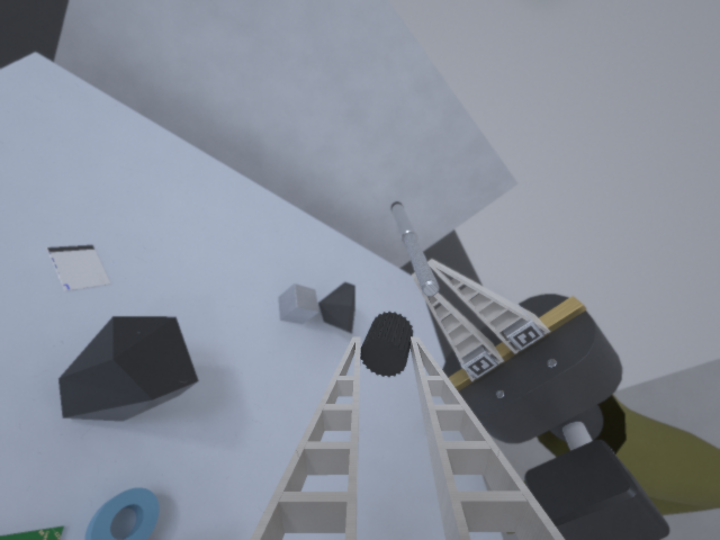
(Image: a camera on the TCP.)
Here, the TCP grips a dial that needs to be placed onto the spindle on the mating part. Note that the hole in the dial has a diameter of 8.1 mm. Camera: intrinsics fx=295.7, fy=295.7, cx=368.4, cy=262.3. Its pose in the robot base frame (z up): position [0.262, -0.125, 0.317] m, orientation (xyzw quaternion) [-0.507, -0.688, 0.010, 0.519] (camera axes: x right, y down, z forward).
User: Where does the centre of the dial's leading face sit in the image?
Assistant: (392, 329)

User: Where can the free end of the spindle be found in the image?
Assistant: (430, 289)

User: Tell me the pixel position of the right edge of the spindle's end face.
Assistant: (437, 288)

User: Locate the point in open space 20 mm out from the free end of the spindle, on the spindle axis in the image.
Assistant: (441, 315)

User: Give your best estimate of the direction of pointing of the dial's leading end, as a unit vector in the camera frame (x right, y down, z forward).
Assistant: [0.27, -0.39, 0.88]

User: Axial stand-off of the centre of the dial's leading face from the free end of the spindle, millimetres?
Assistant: 20 mm

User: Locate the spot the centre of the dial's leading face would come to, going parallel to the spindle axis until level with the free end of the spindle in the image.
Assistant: (388, 301)

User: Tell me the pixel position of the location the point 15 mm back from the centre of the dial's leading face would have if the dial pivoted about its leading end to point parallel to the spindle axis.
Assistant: (396, 356)

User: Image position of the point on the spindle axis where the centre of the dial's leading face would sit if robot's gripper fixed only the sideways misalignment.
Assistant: (441, 315)

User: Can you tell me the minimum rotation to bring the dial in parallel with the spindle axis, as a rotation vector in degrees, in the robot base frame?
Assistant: [-5, -11, 11]

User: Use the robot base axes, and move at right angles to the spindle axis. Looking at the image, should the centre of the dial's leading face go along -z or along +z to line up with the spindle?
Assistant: +z

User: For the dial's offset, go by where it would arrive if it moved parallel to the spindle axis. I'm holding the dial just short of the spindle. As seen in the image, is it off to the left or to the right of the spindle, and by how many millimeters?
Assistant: To the left, 19 mm

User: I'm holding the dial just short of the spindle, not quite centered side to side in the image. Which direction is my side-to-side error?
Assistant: Leftward.

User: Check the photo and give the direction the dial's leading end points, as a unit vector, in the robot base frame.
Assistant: [-0.89, 0.45, 0.00]

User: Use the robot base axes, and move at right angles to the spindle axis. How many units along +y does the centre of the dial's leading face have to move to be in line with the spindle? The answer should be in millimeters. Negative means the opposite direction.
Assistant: 9

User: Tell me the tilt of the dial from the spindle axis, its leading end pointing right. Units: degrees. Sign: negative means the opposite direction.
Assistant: 16

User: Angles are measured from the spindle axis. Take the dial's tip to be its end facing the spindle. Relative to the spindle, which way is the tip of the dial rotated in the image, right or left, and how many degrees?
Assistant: Right, 16 degrees

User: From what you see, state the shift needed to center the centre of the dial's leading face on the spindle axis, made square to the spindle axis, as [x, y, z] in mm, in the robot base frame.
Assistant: [-1.2, 9.1, 16.9]
